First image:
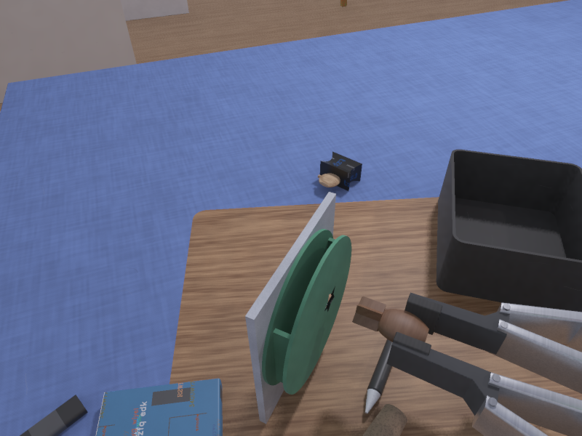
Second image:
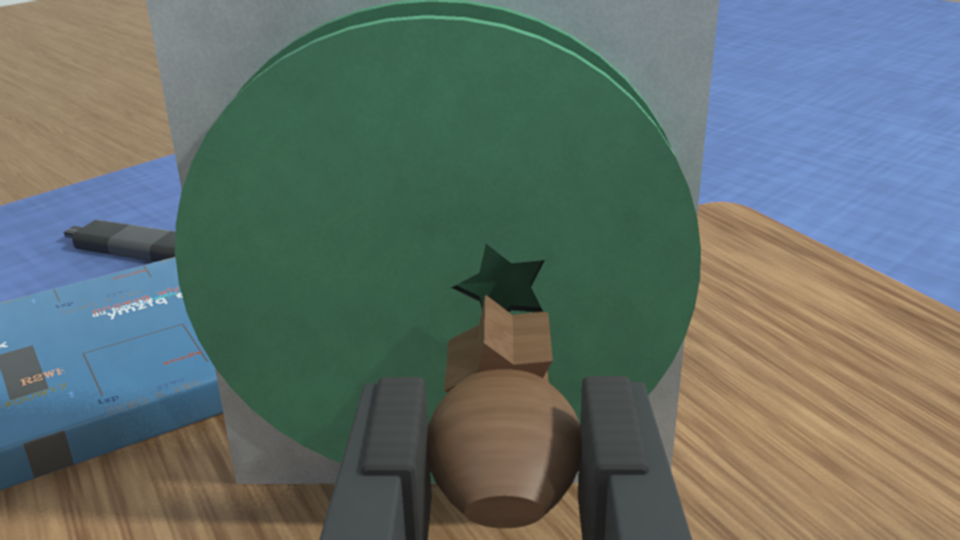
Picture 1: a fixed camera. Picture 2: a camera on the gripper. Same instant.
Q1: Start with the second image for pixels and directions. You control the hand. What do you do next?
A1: It's lined up and straight, so push it straight in.
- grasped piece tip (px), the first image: (357, 310)
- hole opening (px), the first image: (330, 300)
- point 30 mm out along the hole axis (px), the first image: (372, 316)
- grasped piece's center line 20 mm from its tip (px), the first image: (386, 321)
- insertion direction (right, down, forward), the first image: [-0.90, -0.29, 0.33]
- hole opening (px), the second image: (502, 287)
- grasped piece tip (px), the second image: (503, 338)
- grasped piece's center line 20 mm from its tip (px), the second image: (503, 401)
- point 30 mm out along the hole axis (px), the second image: (503, 369)
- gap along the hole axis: 19.6 mm
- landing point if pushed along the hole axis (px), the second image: (502, 287)
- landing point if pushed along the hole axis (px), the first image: (330, 300)
